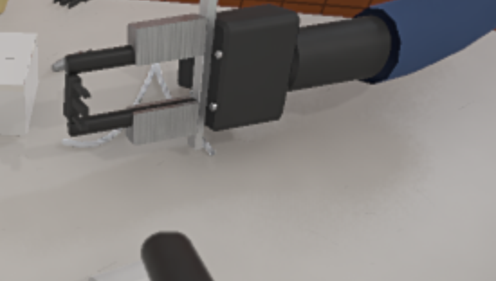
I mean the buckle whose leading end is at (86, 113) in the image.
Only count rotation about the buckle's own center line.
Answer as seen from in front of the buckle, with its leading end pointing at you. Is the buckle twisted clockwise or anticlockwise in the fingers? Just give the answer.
Clockwise
